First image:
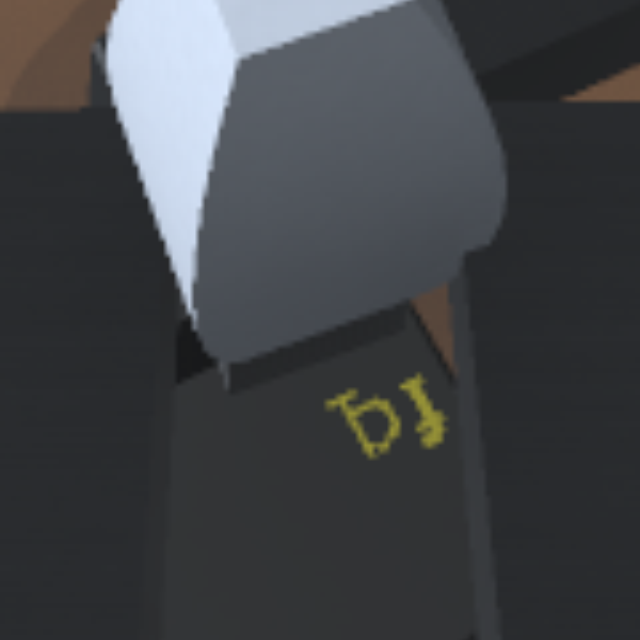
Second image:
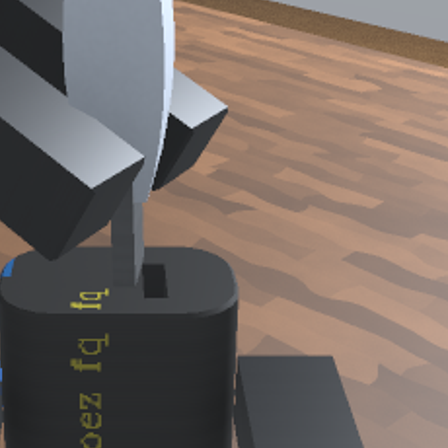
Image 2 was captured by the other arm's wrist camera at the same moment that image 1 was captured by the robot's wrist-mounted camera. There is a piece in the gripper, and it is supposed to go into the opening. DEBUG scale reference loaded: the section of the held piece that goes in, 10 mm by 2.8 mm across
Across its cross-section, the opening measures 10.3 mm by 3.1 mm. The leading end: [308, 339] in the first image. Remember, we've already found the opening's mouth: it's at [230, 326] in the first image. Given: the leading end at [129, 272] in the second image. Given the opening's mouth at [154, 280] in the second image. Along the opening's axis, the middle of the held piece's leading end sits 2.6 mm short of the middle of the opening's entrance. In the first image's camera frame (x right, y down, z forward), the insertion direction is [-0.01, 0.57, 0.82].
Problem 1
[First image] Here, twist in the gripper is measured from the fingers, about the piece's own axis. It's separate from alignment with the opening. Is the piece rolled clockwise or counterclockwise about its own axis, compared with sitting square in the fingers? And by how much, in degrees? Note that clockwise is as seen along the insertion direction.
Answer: counterclockwise, 20 degrees
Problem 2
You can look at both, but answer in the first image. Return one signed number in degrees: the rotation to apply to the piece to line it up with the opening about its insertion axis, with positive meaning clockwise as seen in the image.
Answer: -8
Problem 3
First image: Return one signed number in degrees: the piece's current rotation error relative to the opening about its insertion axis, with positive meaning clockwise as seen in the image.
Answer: 8
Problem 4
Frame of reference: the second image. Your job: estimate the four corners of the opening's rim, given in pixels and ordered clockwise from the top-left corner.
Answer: [141, 264], [164, 263], [168, 298], [144, 298]
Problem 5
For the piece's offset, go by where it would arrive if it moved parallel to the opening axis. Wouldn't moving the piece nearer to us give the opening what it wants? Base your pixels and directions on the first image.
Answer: No
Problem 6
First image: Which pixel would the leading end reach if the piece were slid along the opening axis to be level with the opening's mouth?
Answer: [307, 356]
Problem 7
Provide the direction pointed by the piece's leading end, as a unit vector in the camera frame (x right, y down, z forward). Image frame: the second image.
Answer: [0.04, 0.95, 0.30]
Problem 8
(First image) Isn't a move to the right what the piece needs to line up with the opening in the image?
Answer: No
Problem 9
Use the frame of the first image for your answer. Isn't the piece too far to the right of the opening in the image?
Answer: Yes
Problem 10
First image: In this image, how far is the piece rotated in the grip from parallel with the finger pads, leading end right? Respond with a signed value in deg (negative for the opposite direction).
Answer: 0
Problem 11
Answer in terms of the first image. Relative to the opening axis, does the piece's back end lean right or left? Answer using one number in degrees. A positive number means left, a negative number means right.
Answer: 2
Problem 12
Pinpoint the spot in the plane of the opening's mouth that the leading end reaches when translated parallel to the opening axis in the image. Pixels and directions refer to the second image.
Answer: [129, 290]
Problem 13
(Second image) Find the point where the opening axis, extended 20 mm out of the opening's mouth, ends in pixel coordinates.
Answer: [156, 138]
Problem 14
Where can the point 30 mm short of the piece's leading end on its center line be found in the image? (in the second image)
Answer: [121, 42]
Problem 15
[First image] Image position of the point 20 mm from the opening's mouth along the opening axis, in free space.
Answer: [230, 182]
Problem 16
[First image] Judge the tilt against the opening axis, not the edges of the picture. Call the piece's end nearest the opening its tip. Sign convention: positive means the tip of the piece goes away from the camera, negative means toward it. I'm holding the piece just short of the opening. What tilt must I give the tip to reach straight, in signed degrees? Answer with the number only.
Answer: -3
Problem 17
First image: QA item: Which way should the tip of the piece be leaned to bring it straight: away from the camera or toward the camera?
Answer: The tip should be leaned 3° toward the camera.
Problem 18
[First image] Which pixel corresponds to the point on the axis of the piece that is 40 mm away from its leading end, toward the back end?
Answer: [301, 50]
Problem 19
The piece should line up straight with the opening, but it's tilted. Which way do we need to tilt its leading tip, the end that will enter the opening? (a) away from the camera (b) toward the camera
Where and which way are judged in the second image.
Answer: a
